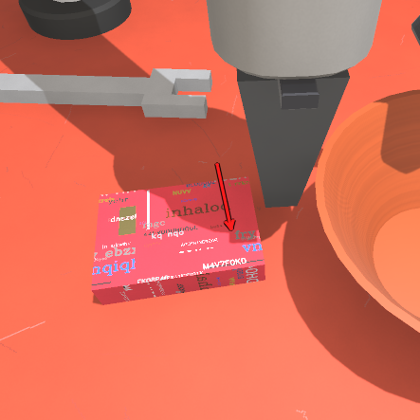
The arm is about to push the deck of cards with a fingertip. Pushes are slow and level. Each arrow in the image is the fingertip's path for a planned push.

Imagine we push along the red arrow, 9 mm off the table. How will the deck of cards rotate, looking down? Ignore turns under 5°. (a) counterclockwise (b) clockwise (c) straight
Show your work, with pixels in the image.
The push goes from (217, 164) to (231, 228).
In the image, it goes mostly down.
The center of mass is at (180, 236).
The push's line passes right of the center of mass.
Pushing down, right of the center of mass, turns it clockwise.
Answer: b
